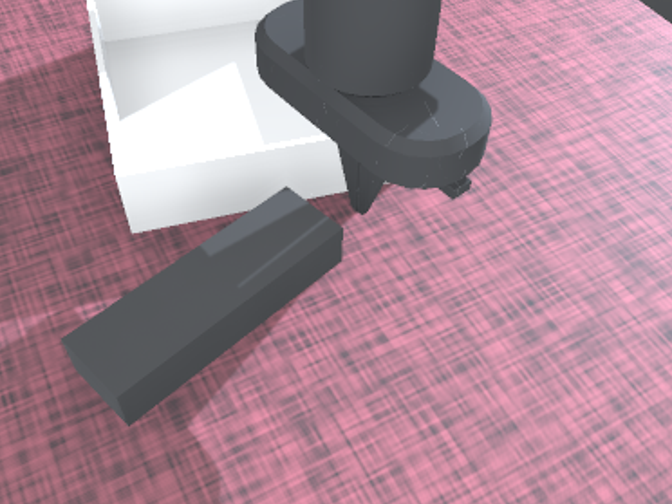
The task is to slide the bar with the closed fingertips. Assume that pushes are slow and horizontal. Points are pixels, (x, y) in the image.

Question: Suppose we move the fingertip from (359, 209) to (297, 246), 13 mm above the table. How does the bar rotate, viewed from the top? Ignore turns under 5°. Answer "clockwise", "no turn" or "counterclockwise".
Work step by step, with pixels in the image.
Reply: In the image, it goes mostly left.
The center of mass is at (214, 296).
The push's line passes through the center of mass.
Pushing left, through the center of mass, slides it with almost no turn.
Answer: no turn
